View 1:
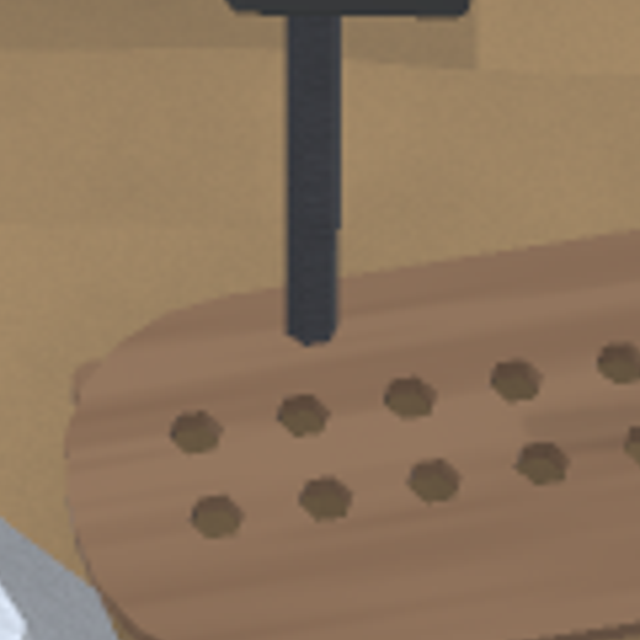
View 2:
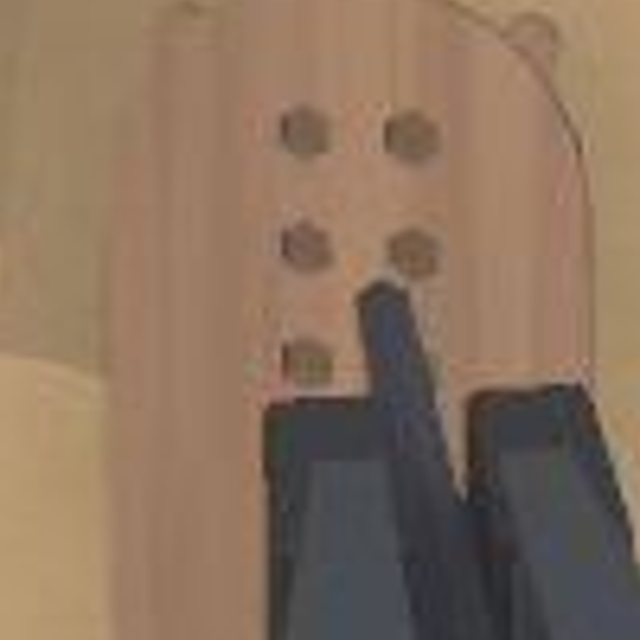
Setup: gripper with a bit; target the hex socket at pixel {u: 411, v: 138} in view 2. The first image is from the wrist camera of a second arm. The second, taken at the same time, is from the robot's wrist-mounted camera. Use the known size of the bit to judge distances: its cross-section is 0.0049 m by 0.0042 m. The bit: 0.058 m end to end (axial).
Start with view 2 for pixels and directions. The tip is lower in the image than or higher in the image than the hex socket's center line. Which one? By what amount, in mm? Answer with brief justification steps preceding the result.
Tip at [381, 306], hex socket at [411, 138]
Gap along the axis ≈ 12.3 mm
Pushed straight in, it lands at [415, 256]
Its miss has a component of 118.1 px down in the image
Scale that way ≈ 11.53 px/mm
Offset = 118.1 / 11.53 = 10.2 mm
Answer: Lower, 10.2 mm

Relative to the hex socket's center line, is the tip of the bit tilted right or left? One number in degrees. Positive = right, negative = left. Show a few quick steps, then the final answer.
Tip at [381, 306]
50 mm back along its center line: [450, 629]
If it were straight, that would be at [167, 615]
The difference has a component of 272.2 px right
At about 17.64 px/mm, that's 272.2 / 17.64 = 15.4 mm
Its tail end leans asin(15.4 / 50) = 18° that way, so its tip points left
Answer: -18

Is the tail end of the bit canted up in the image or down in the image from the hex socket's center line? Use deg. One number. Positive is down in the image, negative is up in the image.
0
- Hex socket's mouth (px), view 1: [196, 432]
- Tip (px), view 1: [312, 332]
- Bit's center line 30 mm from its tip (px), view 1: [313, 34]
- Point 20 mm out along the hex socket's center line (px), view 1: [203, 301]
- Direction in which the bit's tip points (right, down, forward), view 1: [0.08, 0.72, 0.69]
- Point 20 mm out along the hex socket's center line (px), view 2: [352, 207]
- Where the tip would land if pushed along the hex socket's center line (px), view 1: [303, 412]

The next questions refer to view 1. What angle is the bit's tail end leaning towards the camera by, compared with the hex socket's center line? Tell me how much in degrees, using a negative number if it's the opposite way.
-17

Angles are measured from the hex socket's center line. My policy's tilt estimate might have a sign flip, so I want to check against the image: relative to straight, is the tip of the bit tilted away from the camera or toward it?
The tip is tilted toward the camera.
